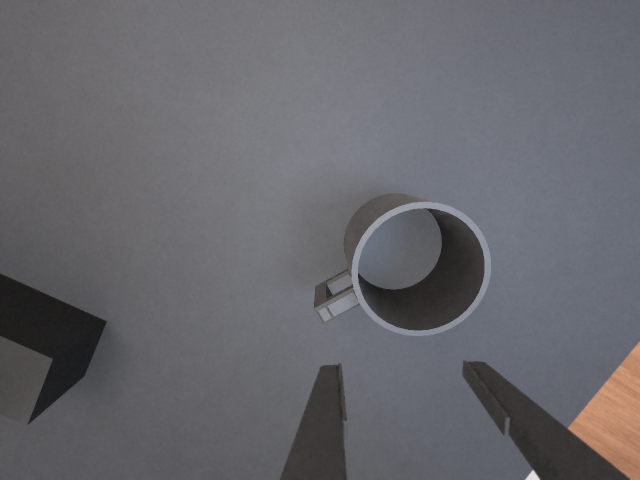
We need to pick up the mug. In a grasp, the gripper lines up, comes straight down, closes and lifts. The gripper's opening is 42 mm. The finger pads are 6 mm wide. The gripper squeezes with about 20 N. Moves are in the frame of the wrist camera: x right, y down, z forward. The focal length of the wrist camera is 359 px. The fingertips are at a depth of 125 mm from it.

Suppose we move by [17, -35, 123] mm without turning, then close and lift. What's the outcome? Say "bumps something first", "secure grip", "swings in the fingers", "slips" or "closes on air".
bumps something first

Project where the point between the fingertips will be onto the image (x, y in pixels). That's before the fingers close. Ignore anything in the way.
[385, 254]

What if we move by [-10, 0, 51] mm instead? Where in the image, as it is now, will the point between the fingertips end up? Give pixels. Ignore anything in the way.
[358, 331]

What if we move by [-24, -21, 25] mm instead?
[330, 297]
